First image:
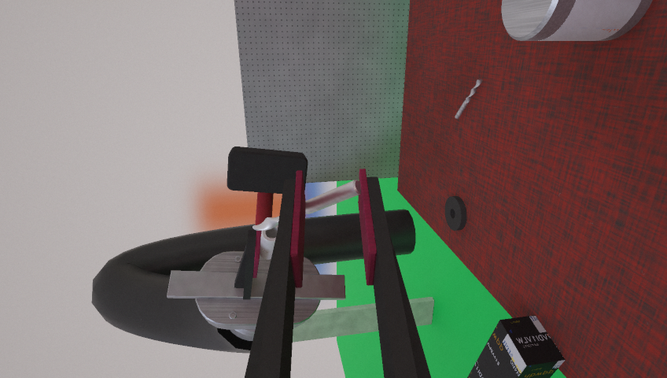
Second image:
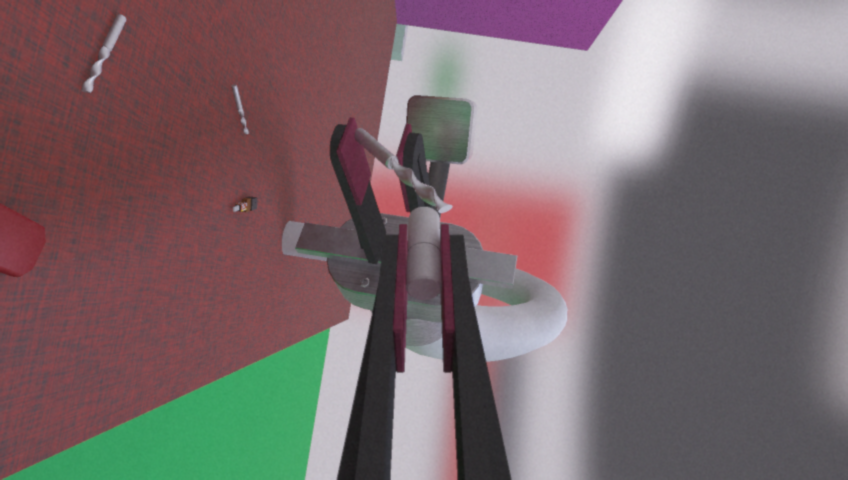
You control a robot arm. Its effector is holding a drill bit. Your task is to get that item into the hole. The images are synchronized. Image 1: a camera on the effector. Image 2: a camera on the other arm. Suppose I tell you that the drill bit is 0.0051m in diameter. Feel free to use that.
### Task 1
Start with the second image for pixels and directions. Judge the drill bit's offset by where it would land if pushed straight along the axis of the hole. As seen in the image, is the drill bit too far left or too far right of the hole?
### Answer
Too far right

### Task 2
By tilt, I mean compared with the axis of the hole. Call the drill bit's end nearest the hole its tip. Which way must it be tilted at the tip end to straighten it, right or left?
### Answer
left

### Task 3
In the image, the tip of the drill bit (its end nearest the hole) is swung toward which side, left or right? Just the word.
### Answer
right
